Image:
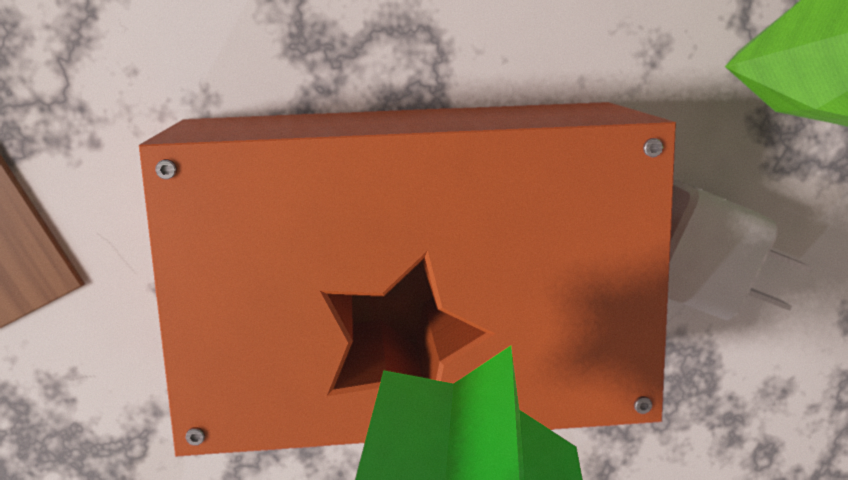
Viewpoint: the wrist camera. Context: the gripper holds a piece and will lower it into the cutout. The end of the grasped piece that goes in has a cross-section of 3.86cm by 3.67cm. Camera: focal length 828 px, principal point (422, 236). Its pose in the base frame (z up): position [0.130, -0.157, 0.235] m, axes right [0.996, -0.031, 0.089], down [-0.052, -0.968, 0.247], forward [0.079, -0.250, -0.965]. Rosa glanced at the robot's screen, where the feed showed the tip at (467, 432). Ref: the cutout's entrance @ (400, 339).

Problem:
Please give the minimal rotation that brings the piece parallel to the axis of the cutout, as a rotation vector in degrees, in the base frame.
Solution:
[-3, 10, 0]
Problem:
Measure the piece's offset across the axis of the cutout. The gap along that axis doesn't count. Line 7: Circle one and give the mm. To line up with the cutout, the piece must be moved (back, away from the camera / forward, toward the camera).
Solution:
Forward, toward the camera, 4.2 mm
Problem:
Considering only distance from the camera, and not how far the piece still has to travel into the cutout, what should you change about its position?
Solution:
Move it closer to the camera
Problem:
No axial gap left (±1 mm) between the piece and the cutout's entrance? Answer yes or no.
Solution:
No
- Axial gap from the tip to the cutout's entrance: 43.3 mm
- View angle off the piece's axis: 30.9 deg
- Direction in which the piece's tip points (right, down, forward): [0.08, -0.30, 0.95]
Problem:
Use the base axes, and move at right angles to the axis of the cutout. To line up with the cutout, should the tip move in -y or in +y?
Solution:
+y
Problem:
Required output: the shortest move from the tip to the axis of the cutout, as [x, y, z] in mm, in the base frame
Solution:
[-9.8, 2.4, 0.0]
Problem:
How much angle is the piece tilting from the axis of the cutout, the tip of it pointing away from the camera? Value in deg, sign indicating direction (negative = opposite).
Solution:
-1.2
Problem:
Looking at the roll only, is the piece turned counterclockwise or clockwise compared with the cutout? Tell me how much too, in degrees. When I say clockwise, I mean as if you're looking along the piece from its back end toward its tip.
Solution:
Clockwise, 5.4 deg
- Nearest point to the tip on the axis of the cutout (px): (415, 424)
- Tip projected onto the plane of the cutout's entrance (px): (442, 346)
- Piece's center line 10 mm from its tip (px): (466, 462)
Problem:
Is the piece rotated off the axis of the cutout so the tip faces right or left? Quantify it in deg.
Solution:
Right, 9.9 deg
